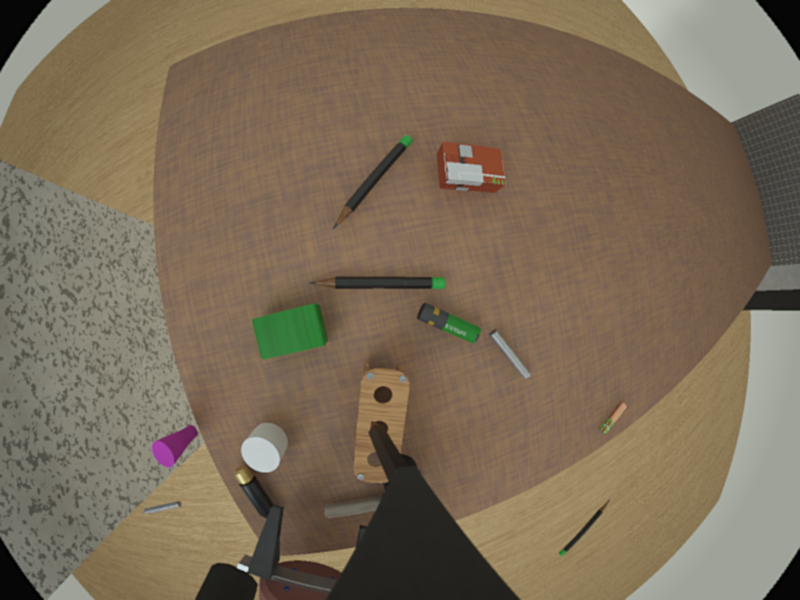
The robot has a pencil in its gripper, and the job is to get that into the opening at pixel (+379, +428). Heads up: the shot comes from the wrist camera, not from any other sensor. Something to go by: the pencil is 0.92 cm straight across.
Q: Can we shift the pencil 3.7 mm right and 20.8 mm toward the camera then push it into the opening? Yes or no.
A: No. That move goes the wrong way. Tilt the pencil's back end 6° left and 6° away from the camera, pivoting on its leading end. Shift the pencil 3.7 mm right and 20.8 mm away from the camera. Then slide it straight in.
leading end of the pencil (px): (372, 421)
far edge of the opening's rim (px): (380, 436)
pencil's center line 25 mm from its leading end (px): (379, 435)
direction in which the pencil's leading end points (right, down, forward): [-0.23, 0.12, 0.96]
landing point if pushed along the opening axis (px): (369, 401)
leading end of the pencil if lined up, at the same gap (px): (383, 453)
